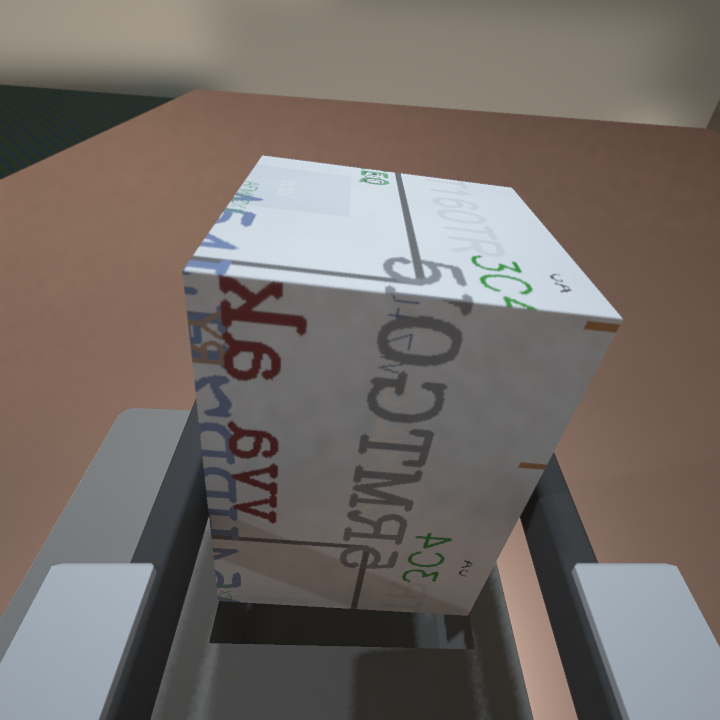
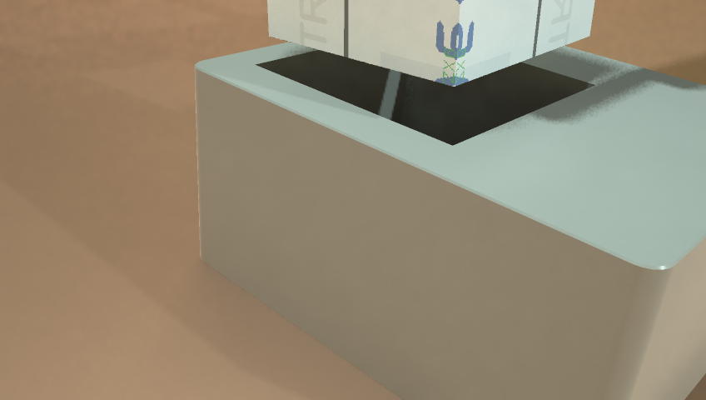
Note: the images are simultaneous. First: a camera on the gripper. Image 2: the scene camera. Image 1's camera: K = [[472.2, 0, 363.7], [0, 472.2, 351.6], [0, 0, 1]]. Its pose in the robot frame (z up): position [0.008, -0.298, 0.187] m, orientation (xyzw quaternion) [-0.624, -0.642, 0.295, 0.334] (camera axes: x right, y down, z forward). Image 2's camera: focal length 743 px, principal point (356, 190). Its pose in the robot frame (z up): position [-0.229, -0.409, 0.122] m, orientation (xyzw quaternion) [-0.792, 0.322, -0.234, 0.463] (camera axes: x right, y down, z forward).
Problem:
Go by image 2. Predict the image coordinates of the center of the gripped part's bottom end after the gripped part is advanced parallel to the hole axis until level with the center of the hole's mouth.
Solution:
(425, 75)
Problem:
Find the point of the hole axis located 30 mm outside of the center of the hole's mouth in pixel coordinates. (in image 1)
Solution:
(351, 461)
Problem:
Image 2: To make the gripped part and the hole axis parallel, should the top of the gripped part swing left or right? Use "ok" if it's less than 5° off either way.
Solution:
ok
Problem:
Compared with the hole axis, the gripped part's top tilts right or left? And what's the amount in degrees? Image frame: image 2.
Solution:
Left, 4°
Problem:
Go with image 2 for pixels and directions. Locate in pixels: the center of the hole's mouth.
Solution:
(427, 74)
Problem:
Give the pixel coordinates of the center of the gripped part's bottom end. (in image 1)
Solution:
(348, 503)
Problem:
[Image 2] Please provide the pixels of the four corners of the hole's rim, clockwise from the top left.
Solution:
(254, 64), (411, 28), (595, 85), (452, 145)
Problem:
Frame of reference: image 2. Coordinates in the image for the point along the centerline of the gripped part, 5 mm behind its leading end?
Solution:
(431, 17)
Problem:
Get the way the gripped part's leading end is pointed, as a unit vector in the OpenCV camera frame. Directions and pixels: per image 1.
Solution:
[-0.12, 0.80, 0.58]
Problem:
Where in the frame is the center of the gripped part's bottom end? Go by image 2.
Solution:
(430, 36)
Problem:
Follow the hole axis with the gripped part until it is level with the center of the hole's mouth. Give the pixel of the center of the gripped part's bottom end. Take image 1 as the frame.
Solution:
(347, 524)
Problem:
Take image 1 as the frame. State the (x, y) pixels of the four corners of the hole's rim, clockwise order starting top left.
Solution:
(257, 440), (440, 447), (474, 649), (208, 643)
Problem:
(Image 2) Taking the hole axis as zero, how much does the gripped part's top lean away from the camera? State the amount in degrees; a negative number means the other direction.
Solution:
1
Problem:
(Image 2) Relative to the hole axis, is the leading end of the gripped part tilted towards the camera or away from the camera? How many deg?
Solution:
Towards, 1°
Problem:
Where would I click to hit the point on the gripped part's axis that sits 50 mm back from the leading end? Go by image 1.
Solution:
(371, 366)
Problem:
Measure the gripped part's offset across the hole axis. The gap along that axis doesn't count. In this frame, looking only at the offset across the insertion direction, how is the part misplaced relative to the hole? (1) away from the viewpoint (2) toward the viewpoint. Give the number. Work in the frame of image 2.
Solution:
2
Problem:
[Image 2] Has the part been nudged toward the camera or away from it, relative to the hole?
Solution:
Toward it
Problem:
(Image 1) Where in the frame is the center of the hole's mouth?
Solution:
(346, 526)
